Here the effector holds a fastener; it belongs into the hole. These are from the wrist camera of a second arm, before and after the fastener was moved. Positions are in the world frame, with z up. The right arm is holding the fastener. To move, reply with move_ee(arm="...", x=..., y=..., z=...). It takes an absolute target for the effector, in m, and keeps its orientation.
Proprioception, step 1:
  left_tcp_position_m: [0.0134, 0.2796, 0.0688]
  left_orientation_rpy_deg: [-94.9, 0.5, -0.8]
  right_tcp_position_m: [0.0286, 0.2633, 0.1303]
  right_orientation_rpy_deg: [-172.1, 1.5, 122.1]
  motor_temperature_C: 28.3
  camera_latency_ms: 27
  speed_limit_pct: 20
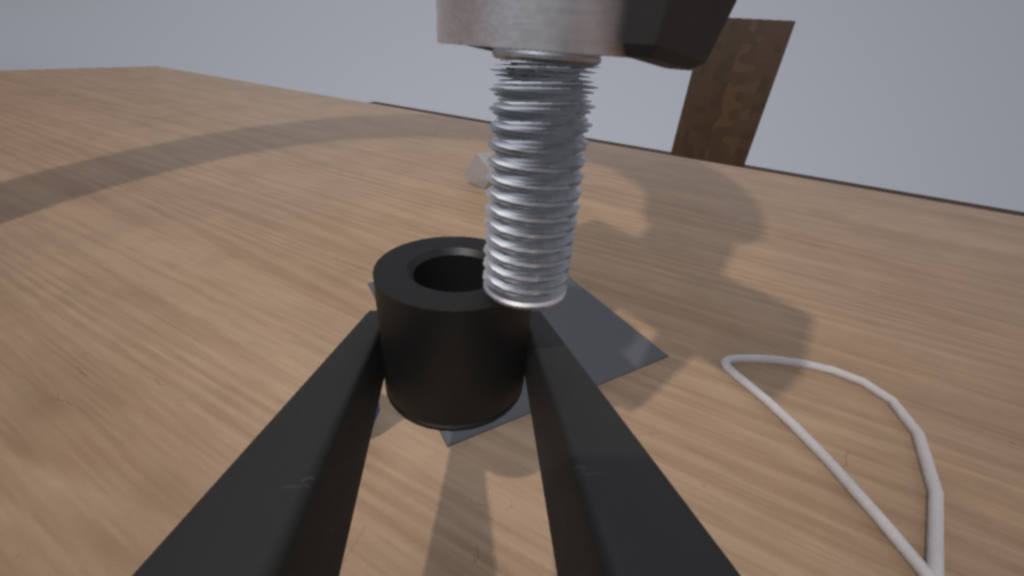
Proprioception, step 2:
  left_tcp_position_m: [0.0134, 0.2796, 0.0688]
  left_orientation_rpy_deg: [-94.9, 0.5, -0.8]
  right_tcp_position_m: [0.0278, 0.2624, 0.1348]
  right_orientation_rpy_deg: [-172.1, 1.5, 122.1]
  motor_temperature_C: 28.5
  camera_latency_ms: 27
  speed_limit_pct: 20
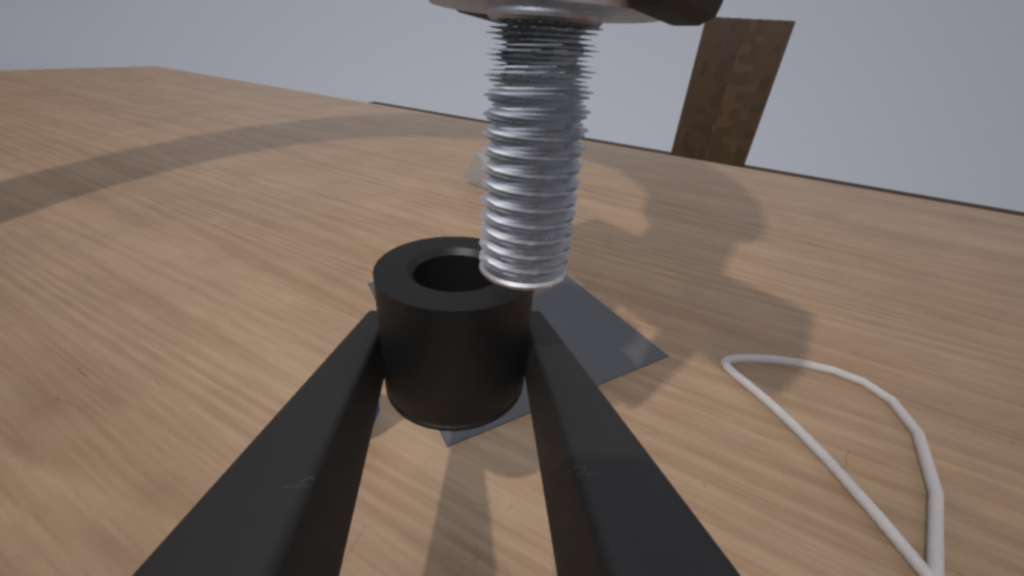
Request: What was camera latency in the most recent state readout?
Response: 27 ms
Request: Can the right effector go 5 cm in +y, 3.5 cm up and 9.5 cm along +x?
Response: move_ee(arm="right", x=0.1228, y=0.3124, z=0.1698)
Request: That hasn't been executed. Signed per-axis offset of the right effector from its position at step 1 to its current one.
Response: [-0.0008, -0.0009, 0.0045]
